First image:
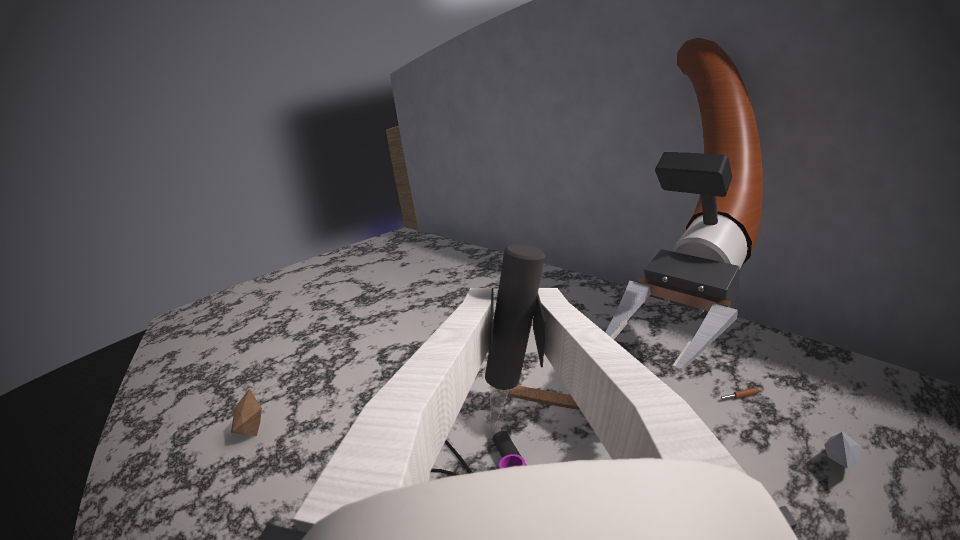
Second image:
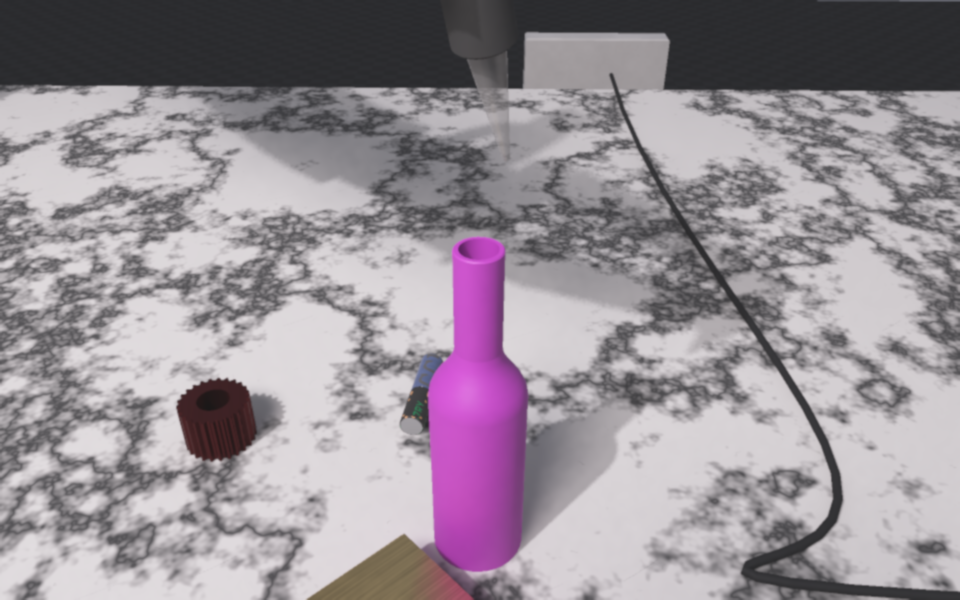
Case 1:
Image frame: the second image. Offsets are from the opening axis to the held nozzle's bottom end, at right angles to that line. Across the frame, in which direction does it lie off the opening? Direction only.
right

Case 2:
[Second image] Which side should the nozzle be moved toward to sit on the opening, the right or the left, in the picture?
left

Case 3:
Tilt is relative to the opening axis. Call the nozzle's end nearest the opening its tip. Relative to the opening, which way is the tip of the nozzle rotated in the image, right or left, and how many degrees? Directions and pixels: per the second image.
Right, 10 degrees

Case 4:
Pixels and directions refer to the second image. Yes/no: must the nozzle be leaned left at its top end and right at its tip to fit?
no

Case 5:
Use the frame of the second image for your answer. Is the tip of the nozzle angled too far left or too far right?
Too far right

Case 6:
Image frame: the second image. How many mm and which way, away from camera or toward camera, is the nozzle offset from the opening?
4 mm away from the camera.

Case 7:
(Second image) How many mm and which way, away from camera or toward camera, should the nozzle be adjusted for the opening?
4 mm toward the camera.

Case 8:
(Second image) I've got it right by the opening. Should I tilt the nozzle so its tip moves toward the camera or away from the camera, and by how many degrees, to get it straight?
Tip toward the camera, 12°
